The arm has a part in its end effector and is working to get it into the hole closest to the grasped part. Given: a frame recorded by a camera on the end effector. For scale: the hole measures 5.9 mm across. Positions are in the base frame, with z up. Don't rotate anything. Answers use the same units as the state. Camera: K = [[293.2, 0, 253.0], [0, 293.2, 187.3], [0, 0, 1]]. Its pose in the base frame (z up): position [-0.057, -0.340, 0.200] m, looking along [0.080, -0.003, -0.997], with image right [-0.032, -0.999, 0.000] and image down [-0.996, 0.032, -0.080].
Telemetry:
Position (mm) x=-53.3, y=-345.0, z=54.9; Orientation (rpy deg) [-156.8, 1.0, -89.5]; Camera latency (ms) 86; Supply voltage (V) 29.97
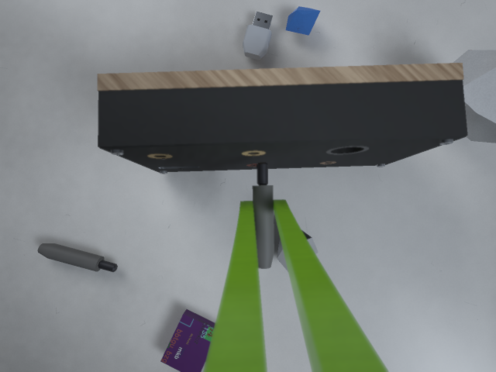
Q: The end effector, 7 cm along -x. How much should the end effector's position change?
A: x=-70.0, y=0.0, z=0.0
